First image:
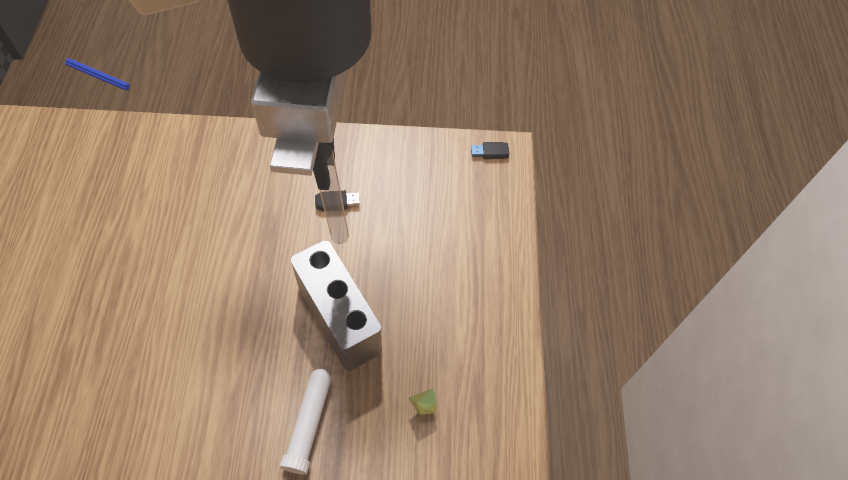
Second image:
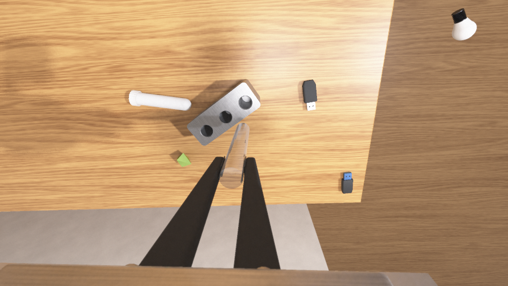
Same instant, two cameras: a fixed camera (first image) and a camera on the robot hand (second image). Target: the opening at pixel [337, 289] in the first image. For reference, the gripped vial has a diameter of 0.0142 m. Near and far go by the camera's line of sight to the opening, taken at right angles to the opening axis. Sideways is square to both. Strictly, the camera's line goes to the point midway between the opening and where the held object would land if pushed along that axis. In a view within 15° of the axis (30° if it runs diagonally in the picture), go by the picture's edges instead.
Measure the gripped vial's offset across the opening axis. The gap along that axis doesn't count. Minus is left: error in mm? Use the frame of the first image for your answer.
8 mm
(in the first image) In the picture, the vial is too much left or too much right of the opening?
Too much right
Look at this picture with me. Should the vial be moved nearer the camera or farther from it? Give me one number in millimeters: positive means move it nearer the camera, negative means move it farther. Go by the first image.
+24 mm
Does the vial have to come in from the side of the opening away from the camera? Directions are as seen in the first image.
Yes
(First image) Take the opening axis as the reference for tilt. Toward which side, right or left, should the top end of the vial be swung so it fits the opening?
right
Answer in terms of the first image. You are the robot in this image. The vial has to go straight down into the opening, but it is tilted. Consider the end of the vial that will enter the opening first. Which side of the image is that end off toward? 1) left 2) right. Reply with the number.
2
